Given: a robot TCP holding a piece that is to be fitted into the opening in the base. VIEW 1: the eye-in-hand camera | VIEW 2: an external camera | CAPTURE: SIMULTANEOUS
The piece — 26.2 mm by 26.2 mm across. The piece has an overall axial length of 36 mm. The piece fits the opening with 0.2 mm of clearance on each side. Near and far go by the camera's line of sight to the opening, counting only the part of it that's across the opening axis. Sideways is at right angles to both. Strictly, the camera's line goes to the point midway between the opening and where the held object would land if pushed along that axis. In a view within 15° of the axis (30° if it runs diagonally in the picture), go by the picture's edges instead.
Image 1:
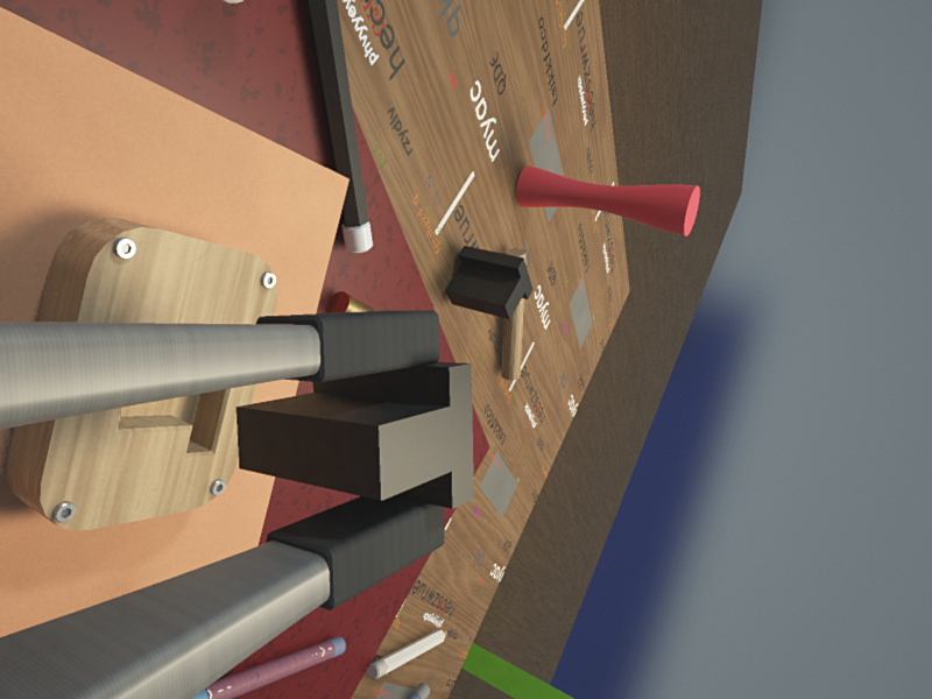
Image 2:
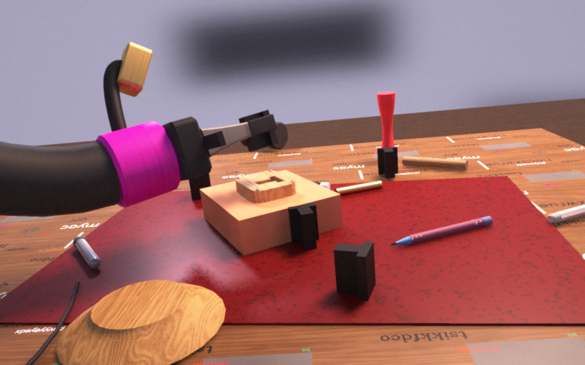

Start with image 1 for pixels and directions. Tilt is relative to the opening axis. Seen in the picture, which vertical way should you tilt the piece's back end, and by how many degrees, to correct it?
Down, 9°
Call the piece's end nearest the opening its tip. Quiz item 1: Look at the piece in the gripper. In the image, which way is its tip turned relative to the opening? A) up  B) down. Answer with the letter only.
B
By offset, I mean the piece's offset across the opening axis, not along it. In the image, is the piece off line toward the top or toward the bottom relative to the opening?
Toward the top
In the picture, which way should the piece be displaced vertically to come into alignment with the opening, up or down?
Down
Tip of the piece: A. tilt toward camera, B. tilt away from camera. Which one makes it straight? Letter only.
A
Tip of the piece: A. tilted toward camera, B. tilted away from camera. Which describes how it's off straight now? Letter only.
B
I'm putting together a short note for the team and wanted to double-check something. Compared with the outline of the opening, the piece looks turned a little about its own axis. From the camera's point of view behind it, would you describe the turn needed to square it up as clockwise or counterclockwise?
Clockwise
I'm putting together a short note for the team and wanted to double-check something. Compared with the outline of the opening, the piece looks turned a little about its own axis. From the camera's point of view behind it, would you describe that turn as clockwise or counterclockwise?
Counterclockwise
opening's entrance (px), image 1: [179, 402]
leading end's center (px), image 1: [292, 425]
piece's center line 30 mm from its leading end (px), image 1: [404, 441]
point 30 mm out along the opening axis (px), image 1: [270, 444]
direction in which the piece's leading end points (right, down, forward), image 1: [-0.83, -0.03, 0.56]
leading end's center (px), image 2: [262, 147]
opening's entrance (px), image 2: [268, 180]
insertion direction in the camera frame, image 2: [0.09, 0.95, 0.29]
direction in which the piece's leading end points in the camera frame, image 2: [0.29, 0.95, 0.14]
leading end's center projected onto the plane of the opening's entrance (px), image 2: [265, 179]
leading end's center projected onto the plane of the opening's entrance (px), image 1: [184, 378]
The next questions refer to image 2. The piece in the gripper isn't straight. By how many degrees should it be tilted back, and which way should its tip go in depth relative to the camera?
9°, tip away from the camera
